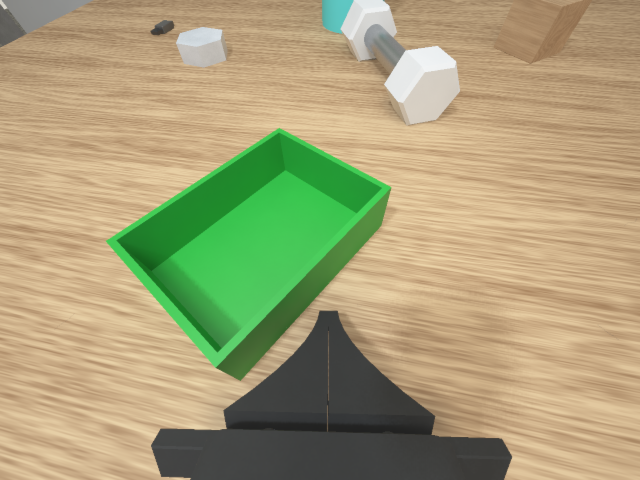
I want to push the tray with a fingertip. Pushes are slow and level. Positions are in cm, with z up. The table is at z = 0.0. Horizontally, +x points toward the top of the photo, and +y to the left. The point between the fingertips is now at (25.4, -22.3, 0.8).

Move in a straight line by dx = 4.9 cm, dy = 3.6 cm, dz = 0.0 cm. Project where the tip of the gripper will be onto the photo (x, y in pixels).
(270, 247)

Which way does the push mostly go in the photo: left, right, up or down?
up

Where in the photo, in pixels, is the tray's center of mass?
(264, 237)

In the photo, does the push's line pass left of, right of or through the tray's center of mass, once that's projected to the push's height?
Through it

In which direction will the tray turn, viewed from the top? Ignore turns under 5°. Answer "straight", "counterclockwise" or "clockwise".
straight
